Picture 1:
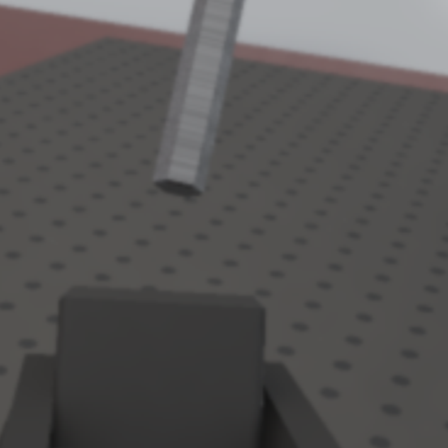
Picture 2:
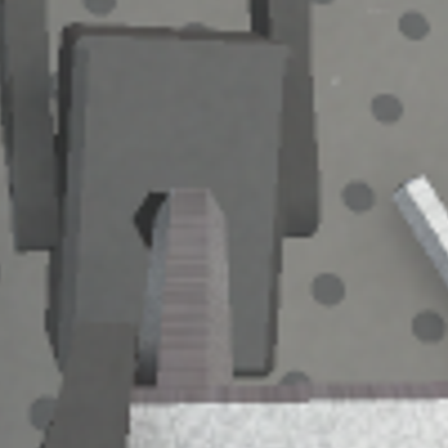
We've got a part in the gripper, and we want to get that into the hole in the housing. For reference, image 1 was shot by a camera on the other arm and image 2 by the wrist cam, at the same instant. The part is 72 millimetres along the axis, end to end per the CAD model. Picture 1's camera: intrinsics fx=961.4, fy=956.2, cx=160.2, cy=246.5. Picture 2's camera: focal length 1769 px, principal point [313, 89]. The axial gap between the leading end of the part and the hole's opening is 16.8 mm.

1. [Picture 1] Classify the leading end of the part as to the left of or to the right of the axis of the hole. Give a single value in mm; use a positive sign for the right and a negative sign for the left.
0
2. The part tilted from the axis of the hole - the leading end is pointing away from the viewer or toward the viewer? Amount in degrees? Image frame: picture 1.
toward, 5°
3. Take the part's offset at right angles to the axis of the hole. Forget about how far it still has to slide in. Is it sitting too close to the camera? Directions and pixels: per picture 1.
Yes
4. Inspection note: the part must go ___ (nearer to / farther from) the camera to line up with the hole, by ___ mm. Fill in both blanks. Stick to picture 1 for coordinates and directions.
Farther from, 4 mm
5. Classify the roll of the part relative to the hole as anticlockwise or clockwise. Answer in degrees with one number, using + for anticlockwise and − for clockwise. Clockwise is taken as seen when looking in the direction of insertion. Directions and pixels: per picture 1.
+4
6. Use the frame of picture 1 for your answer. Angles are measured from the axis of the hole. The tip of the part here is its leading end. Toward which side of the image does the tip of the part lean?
Left
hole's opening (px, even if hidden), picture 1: [172, 302]
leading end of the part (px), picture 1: [177, 190]
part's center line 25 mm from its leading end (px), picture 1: [210, 40]
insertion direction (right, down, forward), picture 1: [-0.06, 0.99, -0.13]
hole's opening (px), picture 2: [164, 220]
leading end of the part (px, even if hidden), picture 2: [189, 216]
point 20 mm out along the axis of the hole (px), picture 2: [190, 253]
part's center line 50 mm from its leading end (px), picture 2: [185, 361]
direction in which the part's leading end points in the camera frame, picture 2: [-0.06, -0.17, 0.98]
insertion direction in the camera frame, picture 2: [-0.22, -0.11, 0.97]
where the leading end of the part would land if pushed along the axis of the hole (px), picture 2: [168, 192]
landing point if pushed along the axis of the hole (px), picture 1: [171, 300]
